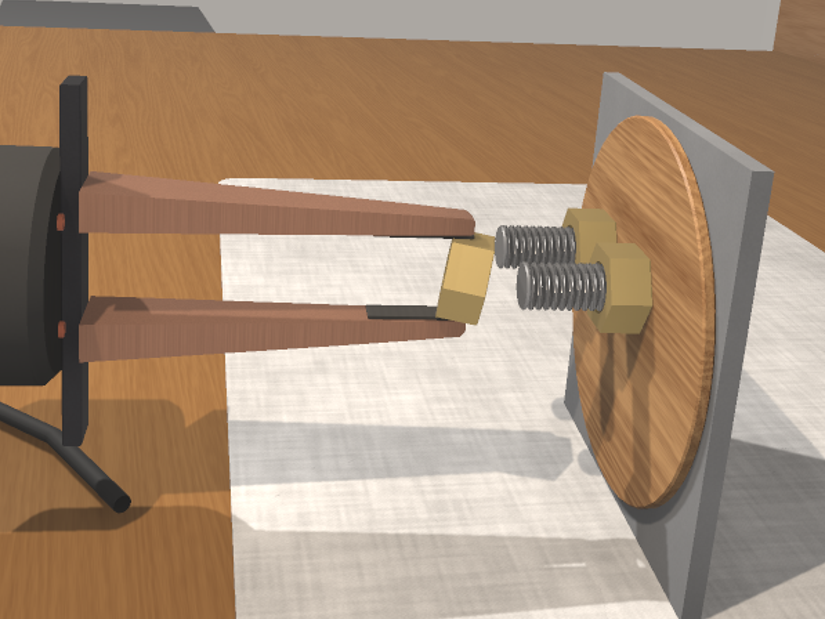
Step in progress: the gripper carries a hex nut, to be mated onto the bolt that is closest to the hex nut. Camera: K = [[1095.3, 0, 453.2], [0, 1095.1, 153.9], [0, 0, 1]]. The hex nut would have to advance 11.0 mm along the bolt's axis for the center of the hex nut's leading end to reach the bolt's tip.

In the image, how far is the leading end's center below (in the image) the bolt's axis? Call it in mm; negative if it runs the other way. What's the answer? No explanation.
-1
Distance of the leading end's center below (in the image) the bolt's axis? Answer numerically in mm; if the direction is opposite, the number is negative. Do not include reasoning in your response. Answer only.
-1
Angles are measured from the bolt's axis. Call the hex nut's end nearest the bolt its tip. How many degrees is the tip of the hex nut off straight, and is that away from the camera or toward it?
8.3°, toward the camera
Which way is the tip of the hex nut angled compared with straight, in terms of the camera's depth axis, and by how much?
Toward the camera, 8.3°
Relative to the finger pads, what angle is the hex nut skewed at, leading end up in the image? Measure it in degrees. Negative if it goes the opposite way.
-7.4
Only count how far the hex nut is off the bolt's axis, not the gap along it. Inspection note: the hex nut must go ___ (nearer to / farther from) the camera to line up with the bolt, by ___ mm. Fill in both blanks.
Nearer to, 3 mm
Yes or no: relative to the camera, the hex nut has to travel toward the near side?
Yes
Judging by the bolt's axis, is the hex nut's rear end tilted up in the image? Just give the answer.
Yes
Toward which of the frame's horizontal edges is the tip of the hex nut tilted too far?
Toward the bottom edge
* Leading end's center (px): x=486, y=280
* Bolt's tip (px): x=521, y=285
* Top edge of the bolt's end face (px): x=521, y=263
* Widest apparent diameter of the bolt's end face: 45 px
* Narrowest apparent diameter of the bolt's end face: 11 px
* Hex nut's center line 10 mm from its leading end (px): x=456, y=274
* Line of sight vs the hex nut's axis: 86.4°
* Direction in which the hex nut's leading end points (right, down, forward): [0.98, 0.22, 0.01]
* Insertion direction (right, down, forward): [0.98, 0.04, 0.17]
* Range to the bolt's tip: 35.5 cm
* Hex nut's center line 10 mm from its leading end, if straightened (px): x=455, y=280
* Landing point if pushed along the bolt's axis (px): x=519, y=281
